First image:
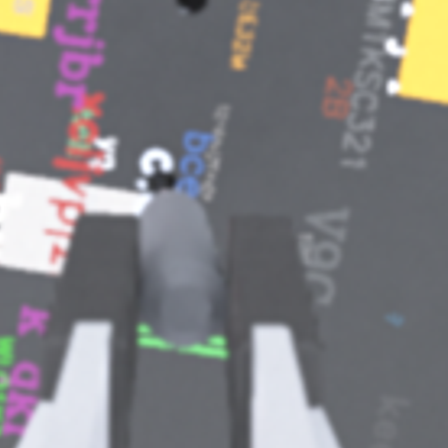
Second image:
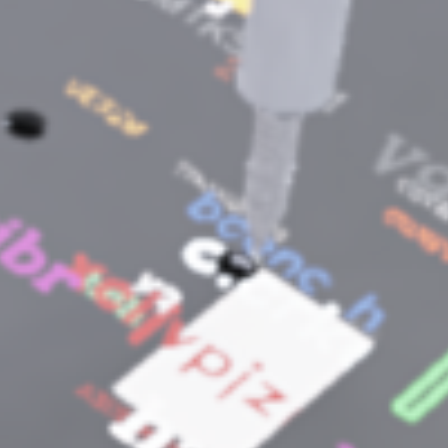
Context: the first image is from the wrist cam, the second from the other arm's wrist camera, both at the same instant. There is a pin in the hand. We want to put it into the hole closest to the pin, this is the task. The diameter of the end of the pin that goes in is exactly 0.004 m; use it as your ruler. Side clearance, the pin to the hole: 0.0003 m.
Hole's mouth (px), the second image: (236, 265)
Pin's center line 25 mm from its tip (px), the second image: (291, 46)
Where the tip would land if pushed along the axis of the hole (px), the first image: (167, 192)
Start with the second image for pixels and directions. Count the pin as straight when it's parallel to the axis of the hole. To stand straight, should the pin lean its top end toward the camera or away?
toward
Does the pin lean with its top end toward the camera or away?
away
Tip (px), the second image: (256, 253)
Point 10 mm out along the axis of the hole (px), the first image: (160, 203)
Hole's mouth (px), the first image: (161, 184)
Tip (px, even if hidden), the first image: (167, 196)
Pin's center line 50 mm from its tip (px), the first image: (180, 279)
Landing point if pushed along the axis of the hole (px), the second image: (252, 266)
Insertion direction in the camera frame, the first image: [0.00, -0.12, 0.99]
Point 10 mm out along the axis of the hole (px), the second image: (257, 193)
